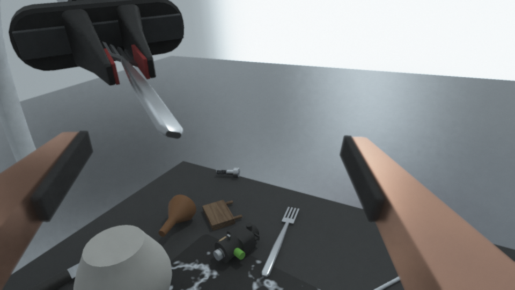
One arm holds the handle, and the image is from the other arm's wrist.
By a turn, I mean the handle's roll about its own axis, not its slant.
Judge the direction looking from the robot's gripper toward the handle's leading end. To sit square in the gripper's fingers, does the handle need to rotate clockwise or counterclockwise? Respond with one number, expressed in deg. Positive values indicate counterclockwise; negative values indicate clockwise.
-28

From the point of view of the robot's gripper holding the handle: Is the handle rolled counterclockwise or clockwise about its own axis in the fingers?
Counterclockwise
